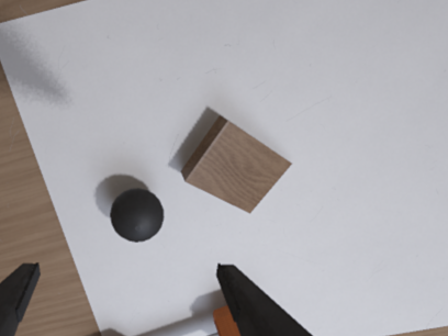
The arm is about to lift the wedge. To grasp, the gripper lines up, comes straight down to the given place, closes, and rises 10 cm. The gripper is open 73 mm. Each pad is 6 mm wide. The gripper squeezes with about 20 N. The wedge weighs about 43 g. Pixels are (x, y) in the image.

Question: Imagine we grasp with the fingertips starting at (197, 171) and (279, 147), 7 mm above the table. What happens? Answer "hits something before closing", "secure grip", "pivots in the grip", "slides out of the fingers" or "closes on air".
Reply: hits something before closing
